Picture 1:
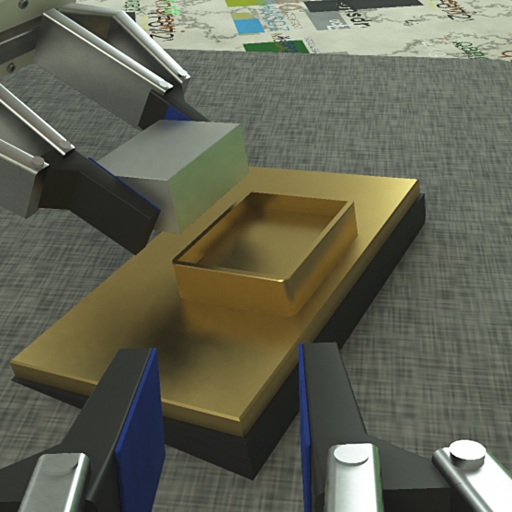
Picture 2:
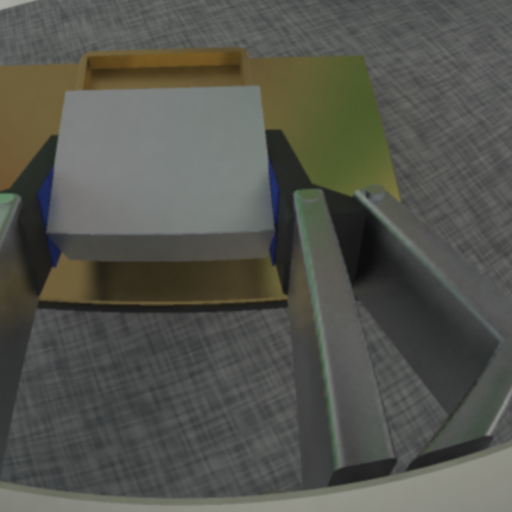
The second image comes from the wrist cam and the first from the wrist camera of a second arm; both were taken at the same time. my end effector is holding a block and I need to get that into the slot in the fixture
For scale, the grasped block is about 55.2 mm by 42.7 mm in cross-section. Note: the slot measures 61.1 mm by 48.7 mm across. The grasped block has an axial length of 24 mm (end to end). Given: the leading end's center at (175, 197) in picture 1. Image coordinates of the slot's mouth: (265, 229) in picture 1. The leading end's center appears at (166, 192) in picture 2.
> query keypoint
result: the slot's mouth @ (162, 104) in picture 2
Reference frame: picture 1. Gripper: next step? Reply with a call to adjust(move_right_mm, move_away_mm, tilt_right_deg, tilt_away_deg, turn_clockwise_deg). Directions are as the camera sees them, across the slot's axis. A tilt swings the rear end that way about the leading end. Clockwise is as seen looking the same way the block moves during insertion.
adjust(34.2, -22.1, 0, 0, 0)

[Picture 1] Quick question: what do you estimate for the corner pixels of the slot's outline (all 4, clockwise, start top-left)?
(177, 260), (251, 191), (348, 201), (283, 276)

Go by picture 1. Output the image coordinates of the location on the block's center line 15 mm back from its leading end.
(167, 165)

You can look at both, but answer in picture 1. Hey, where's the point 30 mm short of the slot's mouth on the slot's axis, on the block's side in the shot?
(253, 164)

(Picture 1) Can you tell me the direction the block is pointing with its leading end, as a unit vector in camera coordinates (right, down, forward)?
[0.15, 0.86, 0.49]

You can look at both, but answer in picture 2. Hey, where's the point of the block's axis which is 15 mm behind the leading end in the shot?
(162, 170)

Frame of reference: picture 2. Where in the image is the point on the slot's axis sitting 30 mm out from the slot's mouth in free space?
(154, 50)

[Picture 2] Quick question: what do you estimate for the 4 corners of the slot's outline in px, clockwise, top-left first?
(87, 56), (241, 51), (251, 161), (72, 165)

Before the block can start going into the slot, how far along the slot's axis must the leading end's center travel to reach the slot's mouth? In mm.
12.7 mm

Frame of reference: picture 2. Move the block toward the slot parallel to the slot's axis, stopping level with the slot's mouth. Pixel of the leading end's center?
(169, 209)

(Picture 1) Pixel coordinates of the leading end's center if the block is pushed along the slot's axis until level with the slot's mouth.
(181, 223)
